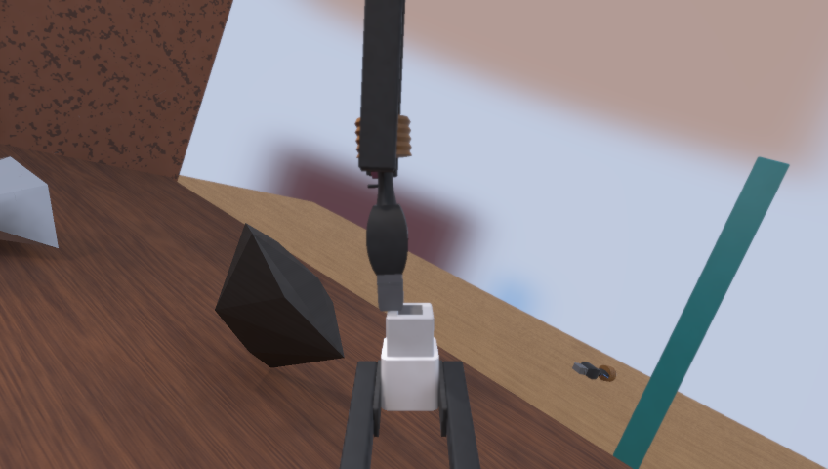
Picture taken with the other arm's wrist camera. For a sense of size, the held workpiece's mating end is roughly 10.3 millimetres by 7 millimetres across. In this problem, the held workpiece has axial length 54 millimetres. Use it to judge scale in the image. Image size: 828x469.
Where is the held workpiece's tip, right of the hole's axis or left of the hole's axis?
left

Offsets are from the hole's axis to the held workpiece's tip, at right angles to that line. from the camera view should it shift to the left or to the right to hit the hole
to the right

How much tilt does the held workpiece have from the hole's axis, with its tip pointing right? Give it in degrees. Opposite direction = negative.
2.5

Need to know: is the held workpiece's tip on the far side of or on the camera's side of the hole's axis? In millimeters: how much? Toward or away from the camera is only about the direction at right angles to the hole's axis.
0.2 mm to the far side

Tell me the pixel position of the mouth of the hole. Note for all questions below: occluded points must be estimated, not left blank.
(410, 309)

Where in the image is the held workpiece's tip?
(391, 307)

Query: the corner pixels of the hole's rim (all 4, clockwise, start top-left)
(398, 304), (422, 304), (423, 314), (397, 314)

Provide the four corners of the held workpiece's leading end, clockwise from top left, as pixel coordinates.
(382, 304), (402, 303), (401, 310), (380, 311)

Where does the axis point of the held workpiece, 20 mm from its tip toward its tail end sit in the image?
(388, 238)

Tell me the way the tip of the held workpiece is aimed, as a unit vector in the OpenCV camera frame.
[0.04, 1.00, 0.09]

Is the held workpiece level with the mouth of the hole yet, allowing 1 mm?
yes

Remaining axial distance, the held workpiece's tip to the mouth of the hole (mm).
0.6 mm

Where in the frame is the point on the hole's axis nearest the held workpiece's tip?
(410, 307)

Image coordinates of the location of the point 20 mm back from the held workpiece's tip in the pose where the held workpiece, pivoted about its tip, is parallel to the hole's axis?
(391, 238)

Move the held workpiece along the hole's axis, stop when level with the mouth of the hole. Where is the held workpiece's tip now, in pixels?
(391, 309)
